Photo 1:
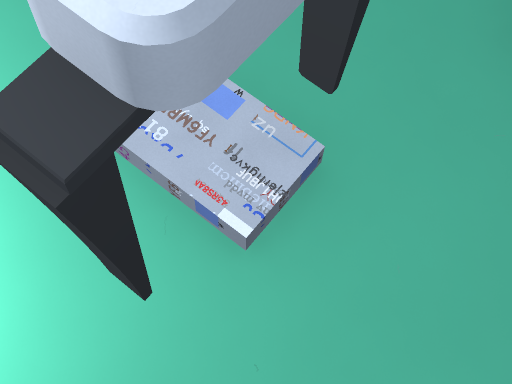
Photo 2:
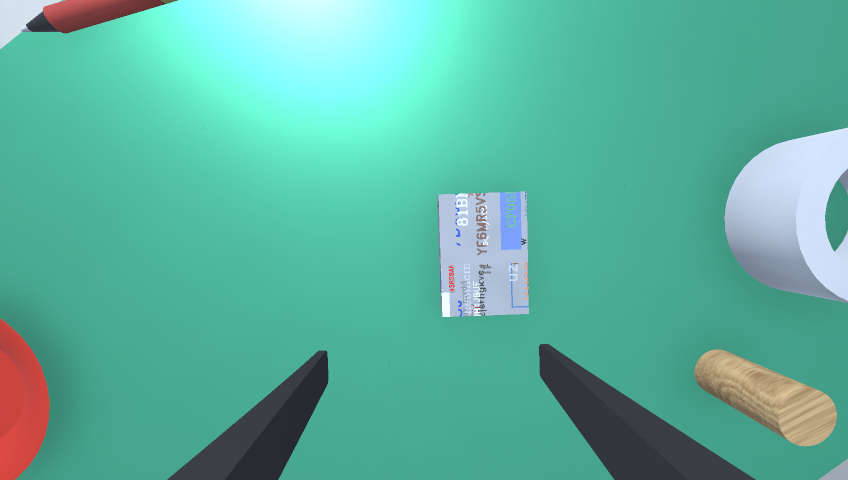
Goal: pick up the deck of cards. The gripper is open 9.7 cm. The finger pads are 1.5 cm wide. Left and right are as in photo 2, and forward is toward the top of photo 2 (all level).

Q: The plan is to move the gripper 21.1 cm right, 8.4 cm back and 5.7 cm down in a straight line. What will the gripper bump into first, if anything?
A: The cylinder
